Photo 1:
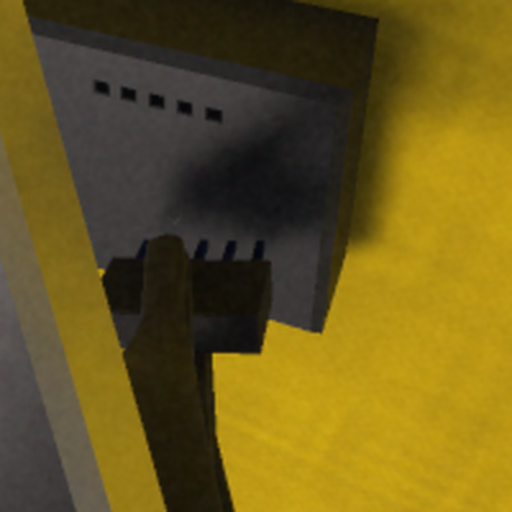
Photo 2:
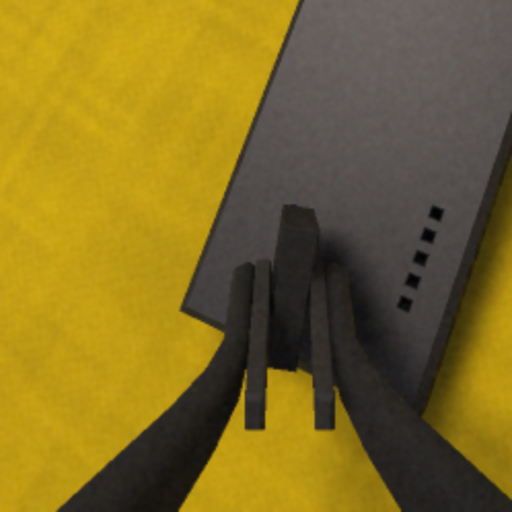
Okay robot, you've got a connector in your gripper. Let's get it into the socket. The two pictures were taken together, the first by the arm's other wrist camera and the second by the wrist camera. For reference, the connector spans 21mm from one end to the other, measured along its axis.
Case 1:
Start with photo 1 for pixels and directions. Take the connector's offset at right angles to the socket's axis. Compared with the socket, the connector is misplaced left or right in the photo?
Right

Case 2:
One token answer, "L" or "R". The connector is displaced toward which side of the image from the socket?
R

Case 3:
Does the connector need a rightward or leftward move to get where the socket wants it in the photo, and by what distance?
Leftward, 12.8 mm

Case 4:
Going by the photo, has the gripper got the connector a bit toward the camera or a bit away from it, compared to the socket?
A bit away from the camera, 15.9 mm.

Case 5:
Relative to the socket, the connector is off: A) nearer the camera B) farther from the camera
B

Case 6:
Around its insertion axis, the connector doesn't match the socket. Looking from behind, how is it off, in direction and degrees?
Counter-clockwise by 11°

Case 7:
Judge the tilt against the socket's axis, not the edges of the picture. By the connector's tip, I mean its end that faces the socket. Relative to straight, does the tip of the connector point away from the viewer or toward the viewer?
away

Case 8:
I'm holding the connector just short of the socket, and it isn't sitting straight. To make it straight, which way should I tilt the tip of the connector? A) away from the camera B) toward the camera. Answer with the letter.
B

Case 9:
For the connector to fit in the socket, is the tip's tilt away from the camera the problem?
Yes

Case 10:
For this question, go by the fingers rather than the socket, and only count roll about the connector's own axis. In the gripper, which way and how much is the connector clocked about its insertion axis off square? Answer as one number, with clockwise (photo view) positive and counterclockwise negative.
10°
